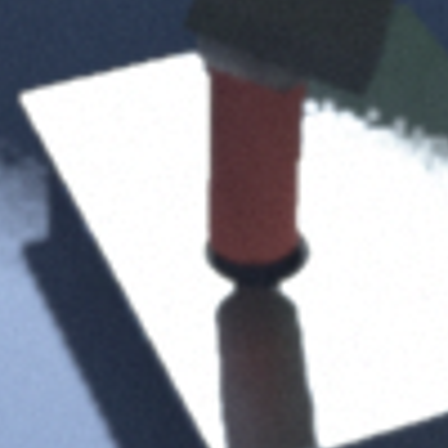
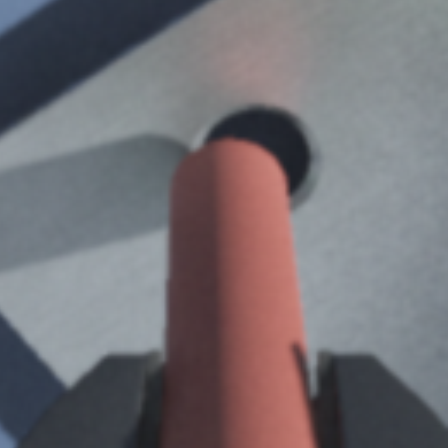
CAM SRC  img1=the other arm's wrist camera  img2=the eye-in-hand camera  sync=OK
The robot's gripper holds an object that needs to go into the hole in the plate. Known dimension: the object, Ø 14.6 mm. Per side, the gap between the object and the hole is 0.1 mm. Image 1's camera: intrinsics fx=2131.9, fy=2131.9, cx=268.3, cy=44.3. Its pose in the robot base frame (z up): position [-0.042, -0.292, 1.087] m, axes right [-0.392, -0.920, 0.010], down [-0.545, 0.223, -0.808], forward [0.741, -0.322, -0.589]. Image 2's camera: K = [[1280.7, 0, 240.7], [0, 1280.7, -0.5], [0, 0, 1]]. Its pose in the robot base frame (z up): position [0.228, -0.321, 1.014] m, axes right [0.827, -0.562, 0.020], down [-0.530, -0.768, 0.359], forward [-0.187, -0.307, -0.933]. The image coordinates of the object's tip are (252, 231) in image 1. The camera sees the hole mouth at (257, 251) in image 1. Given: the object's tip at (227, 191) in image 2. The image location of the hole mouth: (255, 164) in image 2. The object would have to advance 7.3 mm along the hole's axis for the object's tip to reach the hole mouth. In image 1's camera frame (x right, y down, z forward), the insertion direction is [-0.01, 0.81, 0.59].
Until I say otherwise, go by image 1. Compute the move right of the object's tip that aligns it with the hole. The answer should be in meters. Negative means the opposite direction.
0.001

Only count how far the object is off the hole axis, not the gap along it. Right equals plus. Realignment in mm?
1 mm

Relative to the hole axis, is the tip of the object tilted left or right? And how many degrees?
left, 1.0°

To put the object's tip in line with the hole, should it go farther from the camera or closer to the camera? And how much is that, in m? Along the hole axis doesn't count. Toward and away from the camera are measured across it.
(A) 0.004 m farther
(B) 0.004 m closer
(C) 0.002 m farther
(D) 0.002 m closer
A

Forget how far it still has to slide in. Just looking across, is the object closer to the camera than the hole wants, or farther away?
closer
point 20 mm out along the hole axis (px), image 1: (258, 151)
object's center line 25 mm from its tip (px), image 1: (256, 99)
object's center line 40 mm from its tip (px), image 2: (237, 404)
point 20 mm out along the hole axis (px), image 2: (260, 246)
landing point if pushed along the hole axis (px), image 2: (227, 163)
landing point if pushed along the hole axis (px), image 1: (251, 267)
